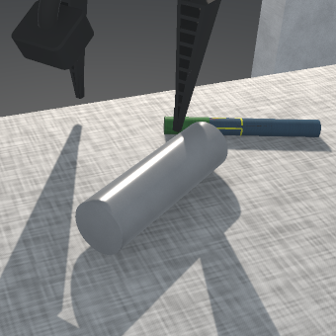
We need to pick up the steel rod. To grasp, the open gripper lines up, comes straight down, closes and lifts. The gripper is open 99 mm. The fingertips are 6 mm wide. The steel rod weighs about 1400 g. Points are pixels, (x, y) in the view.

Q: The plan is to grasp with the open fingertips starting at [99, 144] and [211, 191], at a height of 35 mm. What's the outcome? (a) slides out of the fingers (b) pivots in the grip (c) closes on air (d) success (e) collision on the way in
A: a
